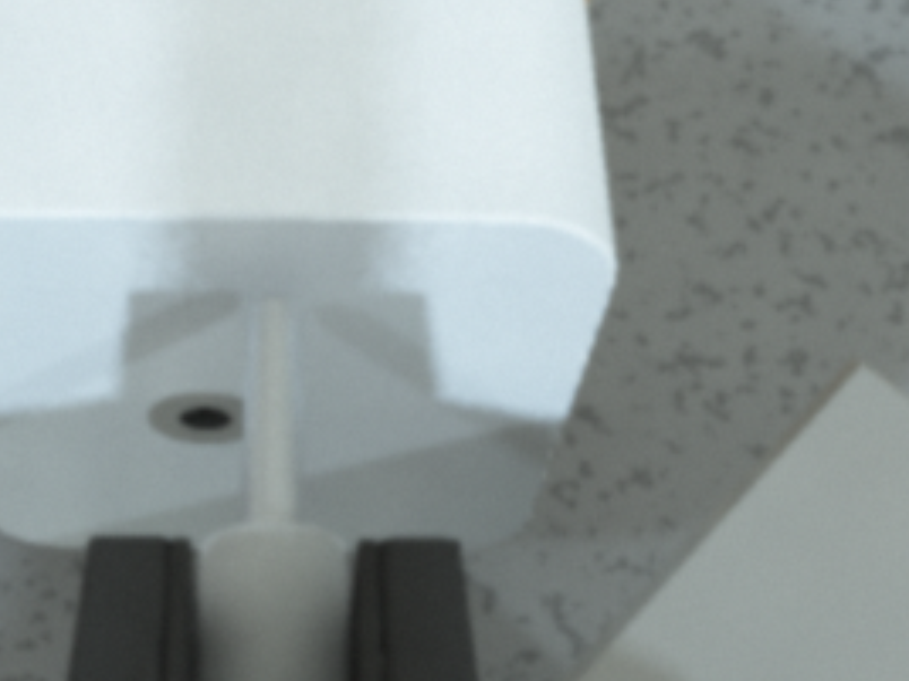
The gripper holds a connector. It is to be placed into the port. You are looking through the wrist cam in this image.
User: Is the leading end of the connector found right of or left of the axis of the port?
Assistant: right
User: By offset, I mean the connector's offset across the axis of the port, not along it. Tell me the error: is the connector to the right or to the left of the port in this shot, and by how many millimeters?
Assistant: To the right, 5 millimeters
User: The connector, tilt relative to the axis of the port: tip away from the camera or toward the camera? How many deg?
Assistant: 1° toward
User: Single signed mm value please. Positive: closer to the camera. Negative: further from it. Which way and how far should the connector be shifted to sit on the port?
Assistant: -23
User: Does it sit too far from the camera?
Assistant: No.
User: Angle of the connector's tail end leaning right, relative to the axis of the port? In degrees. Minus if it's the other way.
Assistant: 0
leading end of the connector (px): (274, 304)
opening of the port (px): (205, 418)
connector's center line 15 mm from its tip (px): (273, 506)
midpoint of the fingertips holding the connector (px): (273, 599)
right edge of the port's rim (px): (232, 419)
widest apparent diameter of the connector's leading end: 40 px
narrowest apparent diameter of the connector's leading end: 20 px
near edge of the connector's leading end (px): (274, 294)
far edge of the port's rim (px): (205, 430)
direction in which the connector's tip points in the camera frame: [0.00, -0.86, 0.51]
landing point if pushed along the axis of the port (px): (274, 275)
